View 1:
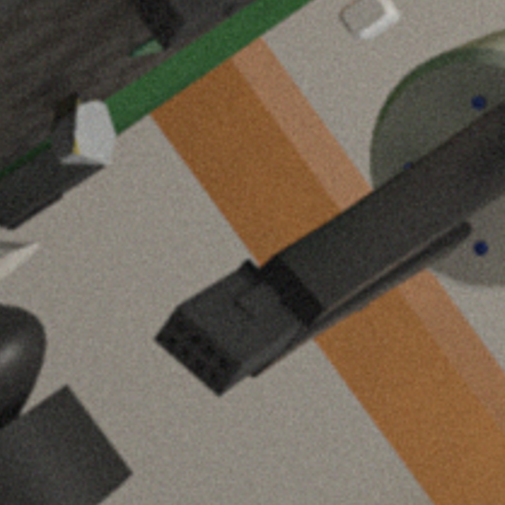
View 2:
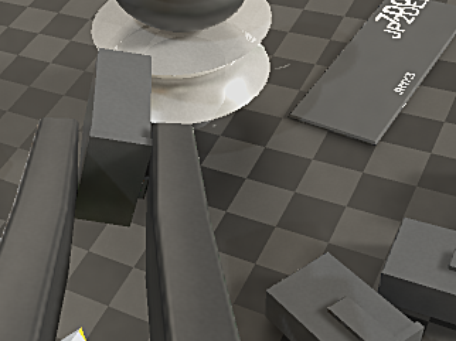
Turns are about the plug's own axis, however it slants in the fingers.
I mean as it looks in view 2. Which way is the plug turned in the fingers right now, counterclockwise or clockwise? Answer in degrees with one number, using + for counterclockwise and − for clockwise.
-8

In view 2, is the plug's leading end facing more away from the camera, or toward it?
Away

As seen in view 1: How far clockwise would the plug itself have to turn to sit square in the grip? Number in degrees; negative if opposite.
8

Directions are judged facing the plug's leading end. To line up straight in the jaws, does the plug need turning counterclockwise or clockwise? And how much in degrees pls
Clockwise, 8°

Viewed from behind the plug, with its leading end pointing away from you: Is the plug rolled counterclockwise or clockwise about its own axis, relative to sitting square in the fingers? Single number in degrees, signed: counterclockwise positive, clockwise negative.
-8
